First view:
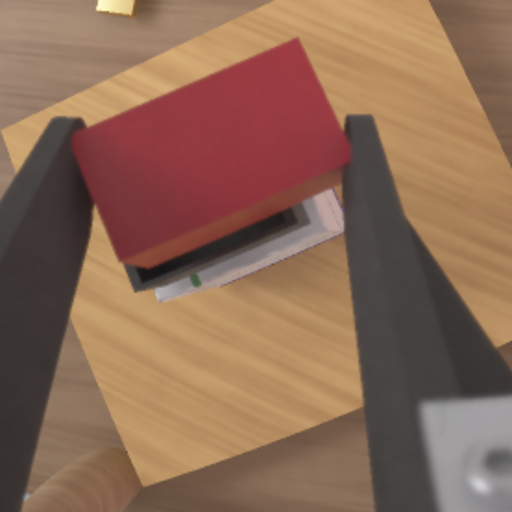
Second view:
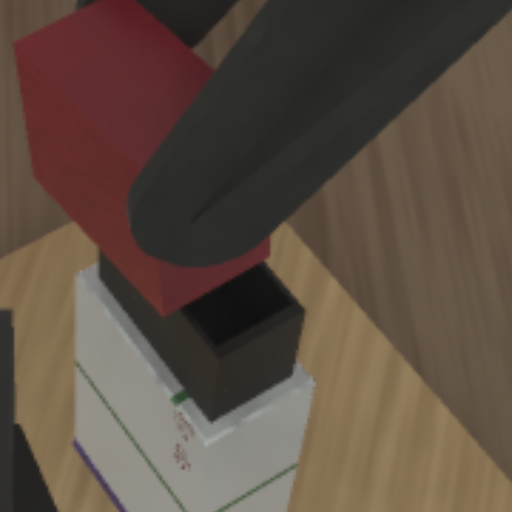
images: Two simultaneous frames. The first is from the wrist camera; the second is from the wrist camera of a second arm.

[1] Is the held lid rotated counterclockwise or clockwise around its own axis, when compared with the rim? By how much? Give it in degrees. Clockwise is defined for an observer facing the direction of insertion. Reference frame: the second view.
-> 0.8° counterclockwise
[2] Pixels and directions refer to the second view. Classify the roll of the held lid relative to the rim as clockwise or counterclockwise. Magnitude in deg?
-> 0.8° counterclockwise
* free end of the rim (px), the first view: (197, 218)
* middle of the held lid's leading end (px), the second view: (148, 217)
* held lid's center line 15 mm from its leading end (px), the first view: (216, 162)
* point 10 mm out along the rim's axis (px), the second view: (204, 220)
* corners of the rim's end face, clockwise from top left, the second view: (99, 208), (183, 164), (306, 310), (219, 359)
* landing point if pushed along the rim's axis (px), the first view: (228, 177)
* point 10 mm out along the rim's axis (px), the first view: (182, 217)
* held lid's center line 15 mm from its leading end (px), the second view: (142, 147)
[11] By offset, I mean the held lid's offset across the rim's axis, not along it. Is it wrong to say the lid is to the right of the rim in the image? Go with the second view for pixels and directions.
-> Yes
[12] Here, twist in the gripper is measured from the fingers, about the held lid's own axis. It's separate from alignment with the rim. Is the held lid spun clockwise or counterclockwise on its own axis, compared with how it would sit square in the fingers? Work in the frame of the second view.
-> counterclockwise
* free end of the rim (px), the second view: (200, 258)
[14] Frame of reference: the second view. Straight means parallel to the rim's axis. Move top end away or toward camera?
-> toward
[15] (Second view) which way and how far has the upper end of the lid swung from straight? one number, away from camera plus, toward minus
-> +7.6°
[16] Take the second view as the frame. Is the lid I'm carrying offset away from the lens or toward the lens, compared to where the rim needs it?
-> It's offset away from the lens.
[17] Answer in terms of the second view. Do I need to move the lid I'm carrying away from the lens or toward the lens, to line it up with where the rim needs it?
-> I need to move it toward the lens.
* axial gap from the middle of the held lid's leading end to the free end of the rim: 4.7 mm
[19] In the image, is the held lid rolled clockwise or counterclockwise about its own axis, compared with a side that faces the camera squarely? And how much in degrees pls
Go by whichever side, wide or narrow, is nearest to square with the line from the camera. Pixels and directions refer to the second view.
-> 30.8° counterclockwise
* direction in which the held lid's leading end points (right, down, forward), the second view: [0.11, 0.72, 0.69]
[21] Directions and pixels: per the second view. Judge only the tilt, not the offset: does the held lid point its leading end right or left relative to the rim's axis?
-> right
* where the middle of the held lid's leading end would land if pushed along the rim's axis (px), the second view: (147, 234)
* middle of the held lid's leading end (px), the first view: (222, 175)
